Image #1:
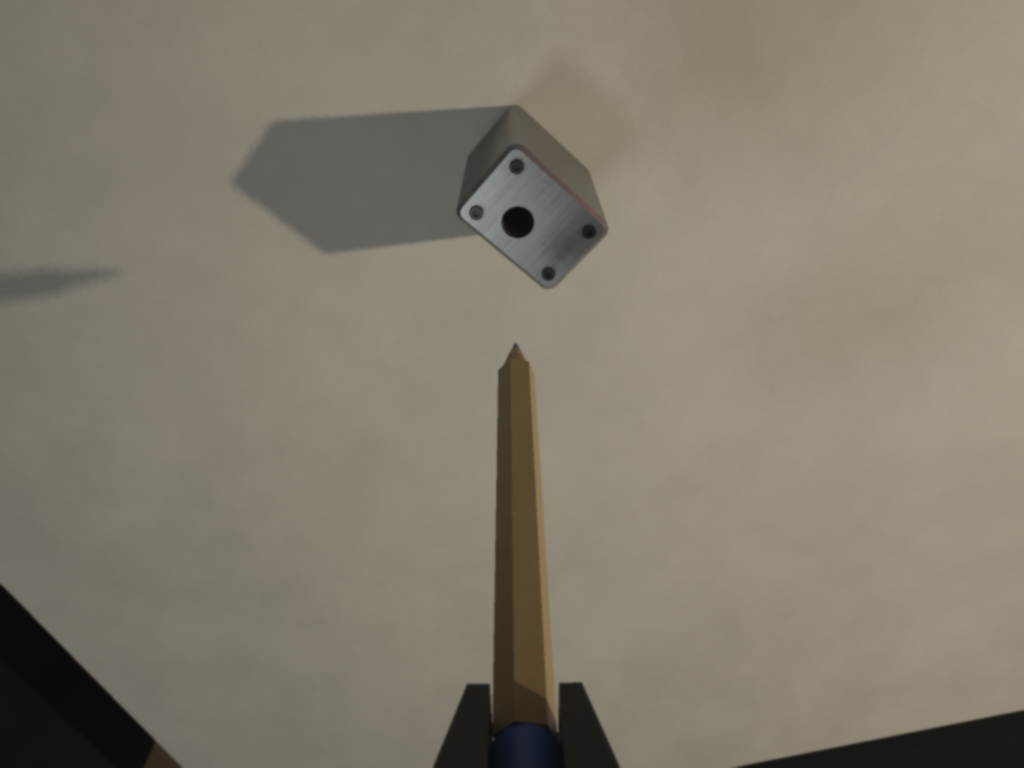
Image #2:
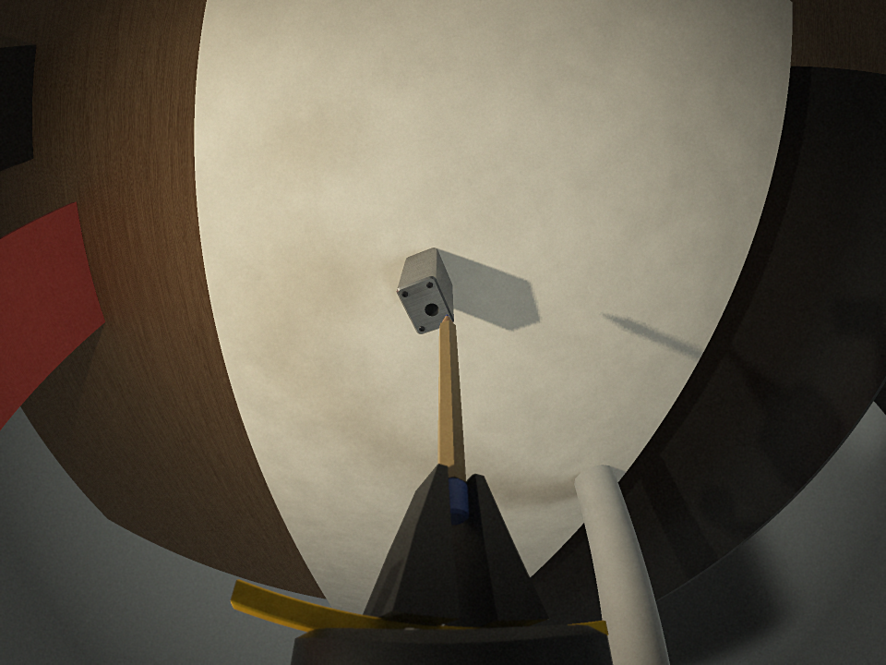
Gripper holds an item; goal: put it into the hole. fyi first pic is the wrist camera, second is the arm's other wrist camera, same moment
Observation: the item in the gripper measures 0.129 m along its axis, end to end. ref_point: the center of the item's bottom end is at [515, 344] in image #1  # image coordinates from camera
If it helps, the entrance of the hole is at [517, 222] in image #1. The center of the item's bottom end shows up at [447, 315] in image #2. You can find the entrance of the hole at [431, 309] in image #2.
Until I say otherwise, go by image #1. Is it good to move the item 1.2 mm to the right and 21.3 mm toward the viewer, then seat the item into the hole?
Yes. It's already straight, so go ahead.
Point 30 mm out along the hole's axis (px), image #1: [518, 257]
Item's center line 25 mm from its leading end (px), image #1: [516, 394]
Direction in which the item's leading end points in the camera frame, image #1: [-0.01, -0.54, 0.84]
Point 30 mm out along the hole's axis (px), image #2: [430, 332]
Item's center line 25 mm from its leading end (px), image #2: [447, 337]
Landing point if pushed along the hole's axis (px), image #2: [446, 286]
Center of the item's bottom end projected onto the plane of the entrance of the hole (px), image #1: [515, 286]
